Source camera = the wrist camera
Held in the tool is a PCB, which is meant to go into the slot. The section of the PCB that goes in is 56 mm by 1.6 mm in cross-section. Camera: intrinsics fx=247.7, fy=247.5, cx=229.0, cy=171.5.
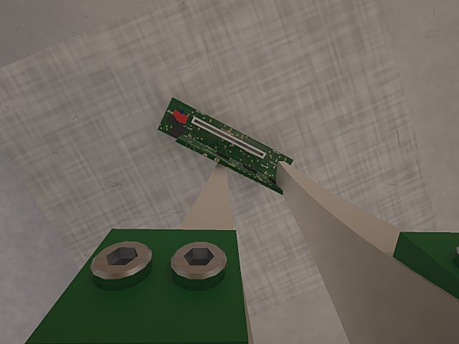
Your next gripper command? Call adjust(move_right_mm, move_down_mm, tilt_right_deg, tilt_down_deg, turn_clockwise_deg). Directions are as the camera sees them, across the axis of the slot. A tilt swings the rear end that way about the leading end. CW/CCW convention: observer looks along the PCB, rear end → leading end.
adjust(4.4, -8.3, 0, 0, -1)

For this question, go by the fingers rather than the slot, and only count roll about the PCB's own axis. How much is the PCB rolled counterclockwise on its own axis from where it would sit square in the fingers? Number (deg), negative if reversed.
-26
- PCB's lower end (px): [233, 161]
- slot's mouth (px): [229, 138]
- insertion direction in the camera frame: [-0.11, -0.19, 0.98]
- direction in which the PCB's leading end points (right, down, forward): [-0.11, -0.19, 0.98]
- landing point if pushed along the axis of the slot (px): [223, 149]
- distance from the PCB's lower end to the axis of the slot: 9 mm
